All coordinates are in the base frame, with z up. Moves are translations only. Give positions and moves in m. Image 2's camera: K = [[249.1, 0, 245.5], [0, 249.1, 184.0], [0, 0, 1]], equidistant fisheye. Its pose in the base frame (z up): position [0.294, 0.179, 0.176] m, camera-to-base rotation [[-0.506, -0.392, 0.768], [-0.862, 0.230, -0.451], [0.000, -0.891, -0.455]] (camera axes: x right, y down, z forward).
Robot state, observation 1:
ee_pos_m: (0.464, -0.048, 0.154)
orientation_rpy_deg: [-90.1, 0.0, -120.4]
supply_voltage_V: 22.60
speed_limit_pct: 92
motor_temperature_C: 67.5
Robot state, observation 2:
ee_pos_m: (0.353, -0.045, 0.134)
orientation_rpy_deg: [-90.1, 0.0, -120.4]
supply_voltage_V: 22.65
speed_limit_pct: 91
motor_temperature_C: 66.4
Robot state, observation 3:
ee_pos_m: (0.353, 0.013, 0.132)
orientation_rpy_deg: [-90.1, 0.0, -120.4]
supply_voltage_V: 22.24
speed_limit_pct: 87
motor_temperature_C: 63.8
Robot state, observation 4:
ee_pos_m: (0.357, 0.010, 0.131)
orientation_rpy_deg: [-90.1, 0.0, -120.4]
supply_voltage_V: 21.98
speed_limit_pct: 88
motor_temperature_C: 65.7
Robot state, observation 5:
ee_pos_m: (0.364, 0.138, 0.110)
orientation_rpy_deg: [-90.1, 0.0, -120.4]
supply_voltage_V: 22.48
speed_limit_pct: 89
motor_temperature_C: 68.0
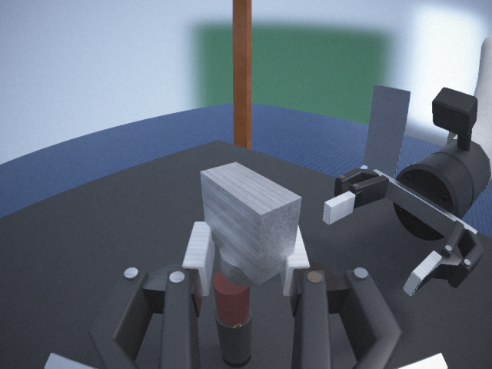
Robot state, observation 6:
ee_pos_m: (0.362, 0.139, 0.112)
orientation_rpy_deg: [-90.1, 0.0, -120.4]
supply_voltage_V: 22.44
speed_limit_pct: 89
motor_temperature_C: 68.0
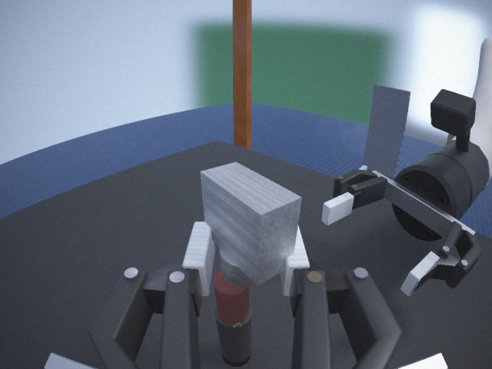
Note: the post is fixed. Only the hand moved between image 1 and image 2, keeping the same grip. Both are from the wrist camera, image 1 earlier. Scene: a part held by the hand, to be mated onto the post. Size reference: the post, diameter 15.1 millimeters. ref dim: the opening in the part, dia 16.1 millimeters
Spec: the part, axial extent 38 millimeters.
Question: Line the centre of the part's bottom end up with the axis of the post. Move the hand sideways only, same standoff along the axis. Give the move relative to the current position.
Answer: (0.003, 0.005, 0.000)

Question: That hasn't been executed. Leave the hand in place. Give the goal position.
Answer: (0.362, 0.139, 0.112)

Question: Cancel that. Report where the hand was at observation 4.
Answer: (0.357, 0.010, 0.131)

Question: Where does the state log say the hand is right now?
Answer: (0.362, 0.139, 0.112)
